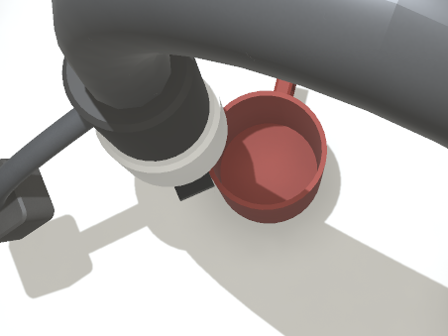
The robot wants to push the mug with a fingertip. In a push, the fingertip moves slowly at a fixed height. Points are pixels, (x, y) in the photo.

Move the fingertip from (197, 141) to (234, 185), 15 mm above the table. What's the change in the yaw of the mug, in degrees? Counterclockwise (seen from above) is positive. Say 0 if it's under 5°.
31
